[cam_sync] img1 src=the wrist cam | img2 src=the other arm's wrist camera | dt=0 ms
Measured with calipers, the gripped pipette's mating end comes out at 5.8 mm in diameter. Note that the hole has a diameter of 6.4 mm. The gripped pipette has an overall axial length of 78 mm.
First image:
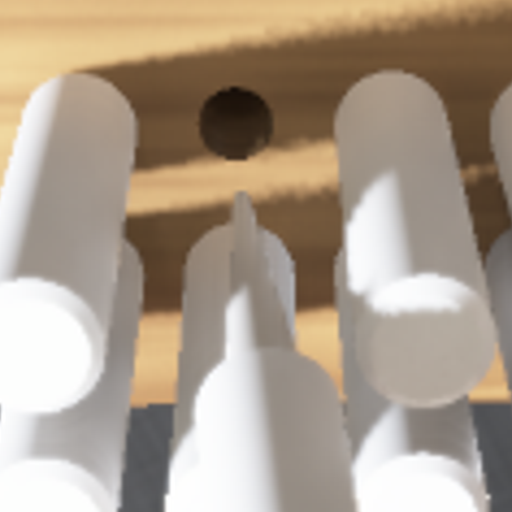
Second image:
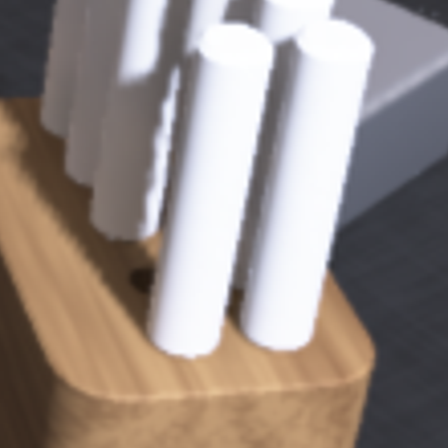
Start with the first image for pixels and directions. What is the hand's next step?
Tilt the gripped pipette's back end 4° left and 4° closer to the camera, pivoting on its tip. Shift the gripped pipette 0.5 mm left. Then push it straight in.
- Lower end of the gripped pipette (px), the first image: (241, 196)
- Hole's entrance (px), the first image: (236, 124)
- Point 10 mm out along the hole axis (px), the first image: (234, 165)
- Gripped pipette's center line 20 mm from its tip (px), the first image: (256, 316)
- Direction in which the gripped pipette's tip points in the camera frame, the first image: [-0.09, -0.60, 0.79]
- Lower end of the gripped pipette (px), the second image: (168, 177)
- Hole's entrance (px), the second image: (151, 281)
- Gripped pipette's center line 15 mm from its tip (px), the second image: (190, 78)
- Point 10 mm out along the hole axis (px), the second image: (161, 220)
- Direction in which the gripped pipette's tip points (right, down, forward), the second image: [-0.14, 0.89, 0.43]
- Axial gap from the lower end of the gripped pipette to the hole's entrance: 16.5 mm
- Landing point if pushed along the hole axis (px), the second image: (151, 278)
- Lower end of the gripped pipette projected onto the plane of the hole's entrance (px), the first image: (242, 127)

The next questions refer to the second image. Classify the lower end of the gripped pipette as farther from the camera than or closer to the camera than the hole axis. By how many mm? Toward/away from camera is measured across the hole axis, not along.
0.6 mm farther

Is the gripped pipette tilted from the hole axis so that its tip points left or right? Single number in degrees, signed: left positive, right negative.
+2

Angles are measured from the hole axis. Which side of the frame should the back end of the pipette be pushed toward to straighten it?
Left
